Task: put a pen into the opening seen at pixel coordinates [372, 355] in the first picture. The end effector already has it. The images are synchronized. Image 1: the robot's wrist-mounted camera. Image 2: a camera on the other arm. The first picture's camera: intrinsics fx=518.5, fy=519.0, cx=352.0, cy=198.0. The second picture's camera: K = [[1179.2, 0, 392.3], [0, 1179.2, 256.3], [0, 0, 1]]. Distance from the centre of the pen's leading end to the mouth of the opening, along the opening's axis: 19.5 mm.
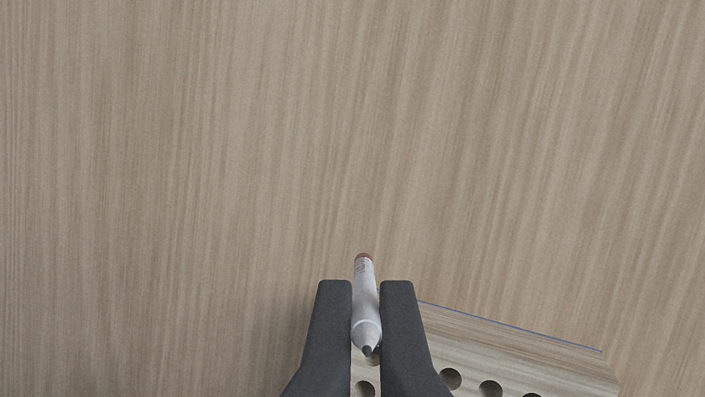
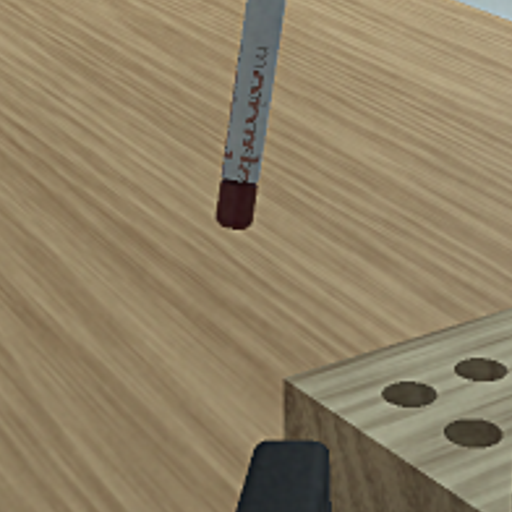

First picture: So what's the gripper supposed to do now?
Tilt the pen's tail end 13 degrees left, pivoting on its leading end. Shift the pen 43.8 mm down in the image. Then guide it straight in.
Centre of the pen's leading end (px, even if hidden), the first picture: [363, 261]
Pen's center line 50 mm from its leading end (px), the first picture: [364, 297]
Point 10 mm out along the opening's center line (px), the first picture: [367, 364]
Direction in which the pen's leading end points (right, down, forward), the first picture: [0.01, -0.08, 1.00]
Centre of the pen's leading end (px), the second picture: [232, 226]
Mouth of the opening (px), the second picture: [409, 394]
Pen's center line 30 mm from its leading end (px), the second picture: [256, 67]
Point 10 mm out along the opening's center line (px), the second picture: [411, 341]
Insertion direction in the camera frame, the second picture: [-0.03, 0.93, 0.36]
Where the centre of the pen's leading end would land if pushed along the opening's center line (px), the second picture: [235, 321]
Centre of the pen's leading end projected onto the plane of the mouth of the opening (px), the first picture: [373, 252]
